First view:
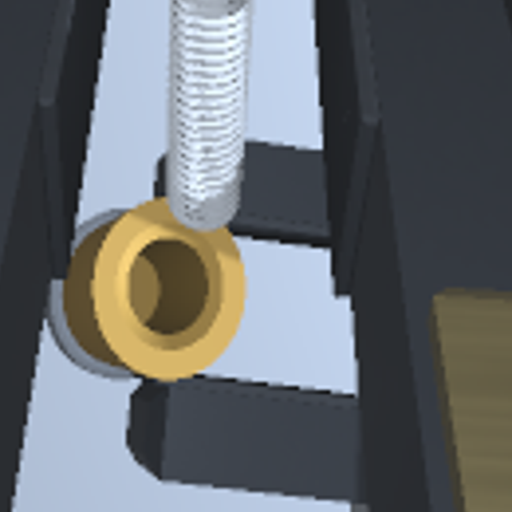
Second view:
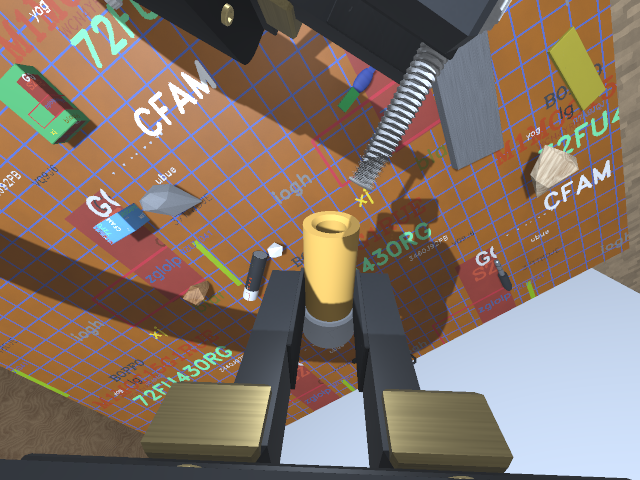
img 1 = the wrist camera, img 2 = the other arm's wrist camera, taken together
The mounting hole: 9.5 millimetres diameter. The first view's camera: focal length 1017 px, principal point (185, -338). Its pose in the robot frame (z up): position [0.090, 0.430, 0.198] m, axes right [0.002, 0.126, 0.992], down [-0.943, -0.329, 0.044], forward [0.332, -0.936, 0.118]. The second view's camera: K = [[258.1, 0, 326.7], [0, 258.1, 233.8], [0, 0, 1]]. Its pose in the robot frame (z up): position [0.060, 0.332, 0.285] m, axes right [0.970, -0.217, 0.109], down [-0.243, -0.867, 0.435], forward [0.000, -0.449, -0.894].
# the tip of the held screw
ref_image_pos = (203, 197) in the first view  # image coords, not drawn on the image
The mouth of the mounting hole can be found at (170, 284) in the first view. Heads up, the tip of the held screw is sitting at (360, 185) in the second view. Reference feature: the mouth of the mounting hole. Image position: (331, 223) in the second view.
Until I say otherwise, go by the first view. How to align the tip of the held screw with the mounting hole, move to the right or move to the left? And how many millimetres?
left, 1.1 mm

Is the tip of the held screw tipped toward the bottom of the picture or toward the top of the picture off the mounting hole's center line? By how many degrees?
down, 28°

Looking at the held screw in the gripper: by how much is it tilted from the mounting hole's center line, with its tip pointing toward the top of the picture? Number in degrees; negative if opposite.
-28

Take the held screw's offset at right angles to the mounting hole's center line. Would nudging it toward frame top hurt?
Yes

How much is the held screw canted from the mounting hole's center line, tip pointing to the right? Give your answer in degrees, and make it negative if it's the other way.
9

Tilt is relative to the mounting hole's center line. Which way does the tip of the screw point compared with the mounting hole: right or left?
Right

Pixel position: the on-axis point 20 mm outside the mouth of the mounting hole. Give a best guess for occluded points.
(209, 279)

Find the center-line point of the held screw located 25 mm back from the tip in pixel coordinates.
(210, 38)

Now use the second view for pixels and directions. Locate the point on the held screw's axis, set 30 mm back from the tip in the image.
(419, 78)

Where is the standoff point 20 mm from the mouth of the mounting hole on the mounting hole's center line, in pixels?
(333, 157)

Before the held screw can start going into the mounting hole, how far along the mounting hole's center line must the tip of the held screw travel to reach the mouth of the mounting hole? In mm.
12.5 mm

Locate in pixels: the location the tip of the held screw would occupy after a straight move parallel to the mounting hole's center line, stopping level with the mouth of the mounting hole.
(356, 224)

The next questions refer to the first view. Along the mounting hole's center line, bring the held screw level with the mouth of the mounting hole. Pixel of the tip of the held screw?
(180, 207)
